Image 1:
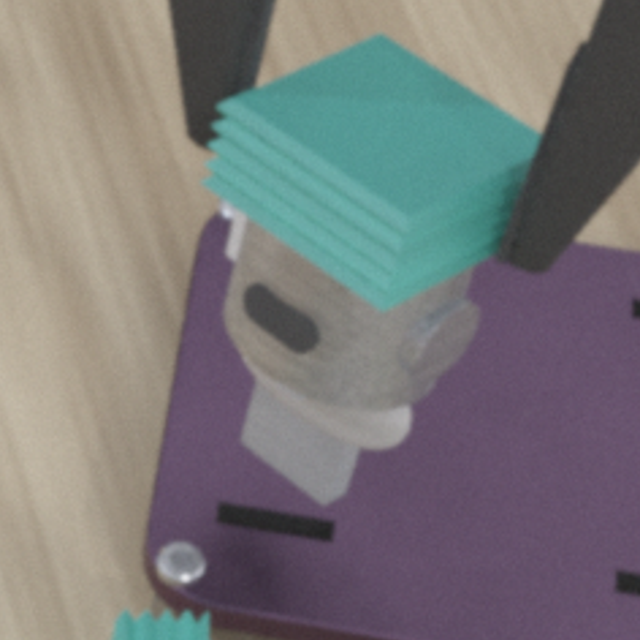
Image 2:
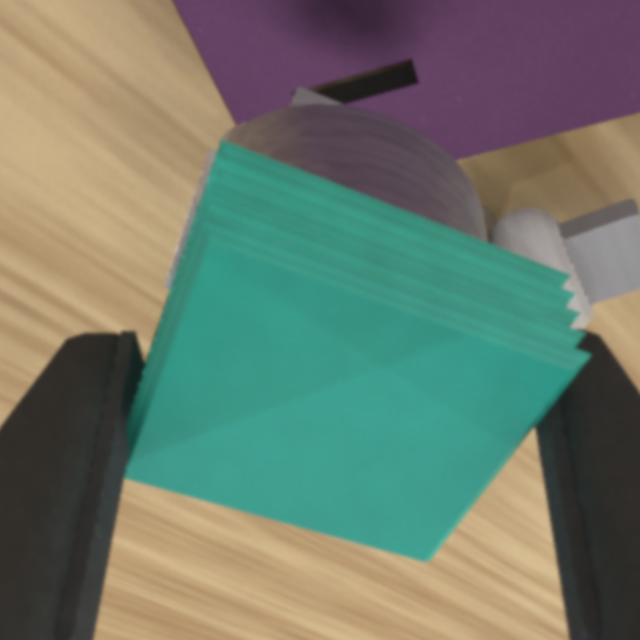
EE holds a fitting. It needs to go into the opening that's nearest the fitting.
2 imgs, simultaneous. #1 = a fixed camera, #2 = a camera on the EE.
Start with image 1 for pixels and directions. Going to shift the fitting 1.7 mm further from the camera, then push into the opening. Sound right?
No. That move goes the wrong way. Swing the fitting's rear end 11° nearer to the camera, pivoting on its tip. Turn it 40° anticlockwise, as seen from its rear end. Shift the fitting 1.7 mm nearer to the camera. Then slide it straight in.
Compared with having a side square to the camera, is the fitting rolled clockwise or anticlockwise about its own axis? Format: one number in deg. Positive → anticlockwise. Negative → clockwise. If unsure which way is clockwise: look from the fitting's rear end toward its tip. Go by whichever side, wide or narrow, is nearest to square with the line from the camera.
-34
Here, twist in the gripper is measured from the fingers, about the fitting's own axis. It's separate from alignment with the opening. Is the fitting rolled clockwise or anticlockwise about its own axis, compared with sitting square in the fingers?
Clockwise
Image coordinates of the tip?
[291, 469]
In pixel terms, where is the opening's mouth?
[275, 522]
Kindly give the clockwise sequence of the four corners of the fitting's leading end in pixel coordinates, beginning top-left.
[242, 443], [260, 433], [341, 495], [323, 505]
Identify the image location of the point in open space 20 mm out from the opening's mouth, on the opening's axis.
[303, 431]
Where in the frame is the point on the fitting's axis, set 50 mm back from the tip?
[383, 157]
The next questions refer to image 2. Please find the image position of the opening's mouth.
[355, 88]
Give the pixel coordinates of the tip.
[353, 123]
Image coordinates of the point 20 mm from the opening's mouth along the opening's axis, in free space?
[358, 186]
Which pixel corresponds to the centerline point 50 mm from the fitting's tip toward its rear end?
[336, 386]
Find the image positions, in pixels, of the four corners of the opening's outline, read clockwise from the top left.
[291, 92], [411, 58], [419, 83], [301, 116]
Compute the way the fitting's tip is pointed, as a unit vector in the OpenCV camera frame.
[0.01, -0.68, 0.73]
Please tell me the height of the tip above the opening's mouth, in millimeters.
9.9 mm
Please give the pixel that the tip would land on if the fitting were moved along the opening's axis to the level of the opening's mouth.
[352, 77]
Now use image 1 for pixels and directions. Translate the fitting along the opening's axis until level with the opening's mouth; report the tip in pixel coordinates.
[277, 512]
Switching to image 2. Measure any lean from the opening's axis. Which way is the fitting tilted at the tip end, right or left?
Right
